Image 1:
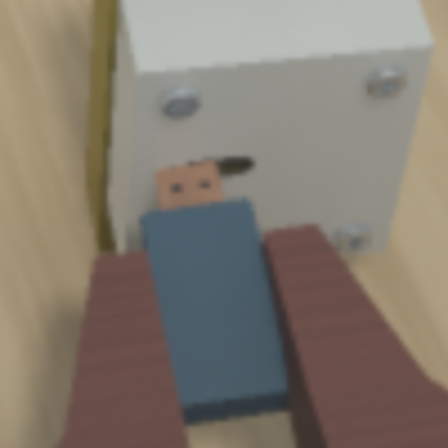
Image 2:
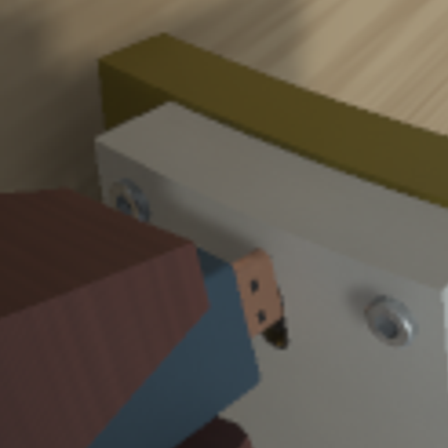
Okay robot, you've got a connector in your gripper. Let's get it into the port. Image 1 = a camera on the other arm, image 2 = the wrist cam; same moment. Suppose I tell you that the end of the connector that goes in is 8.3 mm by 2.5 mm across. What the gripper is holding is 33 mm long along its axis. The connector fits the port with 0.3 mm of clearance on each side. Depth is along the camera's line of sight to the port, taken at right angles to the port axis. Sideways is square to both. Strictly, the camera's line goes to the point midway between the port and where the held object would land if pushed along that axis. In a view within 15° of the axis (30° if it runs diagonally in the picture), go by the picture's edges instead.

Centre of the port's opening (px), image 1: [217, 167]
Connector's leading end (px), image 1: [185, 168]
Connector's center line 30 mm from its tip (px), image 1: [229, 388]
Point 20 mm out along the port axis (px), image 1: [248, 300]
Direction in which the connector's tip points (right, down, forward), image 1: [-0.13, -0.76, 0.64]
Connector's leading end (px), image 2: [270, 282]
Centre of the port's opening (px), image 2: [269, 311]
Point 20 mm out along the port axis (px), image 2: [152, 412]
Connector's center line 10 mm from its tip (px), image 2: [204, 325]
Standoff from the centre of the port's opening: 0 mm
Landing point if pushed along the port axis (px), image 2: [271, 281]
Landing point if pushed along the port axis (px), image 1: [185, 166]

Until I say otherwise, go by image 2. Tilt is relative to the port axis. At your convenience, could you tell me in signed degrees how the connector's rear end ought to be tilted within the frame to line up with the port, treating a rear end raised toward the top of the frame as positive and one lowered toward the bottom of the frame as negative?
-5°

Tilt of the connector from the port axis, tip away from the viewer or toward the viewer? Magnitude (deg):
Toward, 4°

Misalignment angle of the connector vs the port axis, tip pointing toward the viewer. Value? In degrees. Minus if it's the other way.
4

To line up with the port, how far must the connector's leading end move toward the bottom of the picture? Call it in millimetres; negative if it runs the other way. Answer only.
2

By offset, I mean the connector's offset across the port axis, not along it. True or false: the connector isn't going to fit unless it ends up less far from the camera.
False
